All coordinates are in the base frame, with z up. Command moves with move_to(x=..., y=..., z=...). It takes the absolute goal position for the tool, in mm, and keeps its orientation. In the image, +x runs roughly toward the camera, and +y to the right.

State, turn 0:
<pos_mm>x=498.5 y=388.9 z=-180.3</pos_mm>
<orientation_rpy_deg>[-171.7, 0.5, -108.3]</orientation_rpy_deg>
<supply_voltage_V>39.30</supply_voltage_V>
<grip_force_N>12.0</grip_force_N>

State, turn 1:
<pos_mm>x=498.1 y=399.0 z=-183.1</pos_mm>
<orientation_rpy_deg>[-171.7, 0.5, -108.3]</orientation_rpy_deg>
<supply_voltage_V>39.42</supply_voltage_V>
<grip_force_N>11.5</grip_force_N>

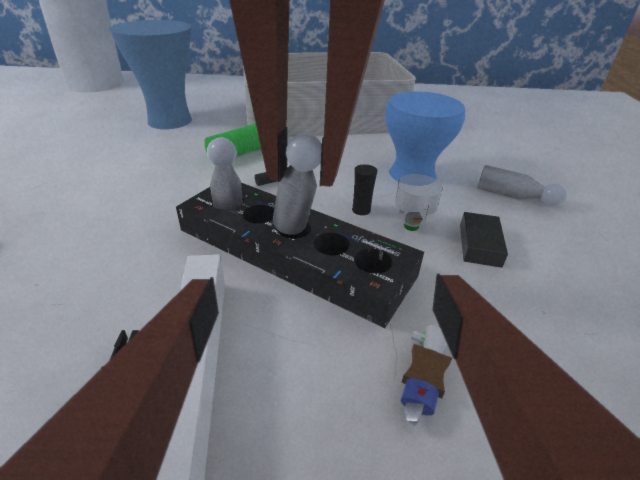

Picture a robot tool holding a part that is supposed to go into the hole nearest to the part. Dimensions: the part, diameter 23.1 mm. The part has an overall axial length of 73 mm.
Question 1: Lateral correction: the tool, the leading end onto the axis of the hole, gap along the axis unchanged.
move_to(x=488.5, y=402.6, z=-183.1)

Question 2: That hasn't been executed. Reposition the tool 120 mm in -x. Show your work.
Now at x=498.1 y=399.0 z=-183.1
Move by x=-120.0 y=0.0 z=0.0
x: 498.1 - 120.0 = 378.1
y: 399.0 + 0.0 = 399.0
z: -183.1 + 0.0 = -183.1
Final answer: move_to(x=378.1, y=399.0, z=-183.1)

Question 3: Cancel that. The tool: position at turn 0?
x=498.5 y=388.9 z=-180.3
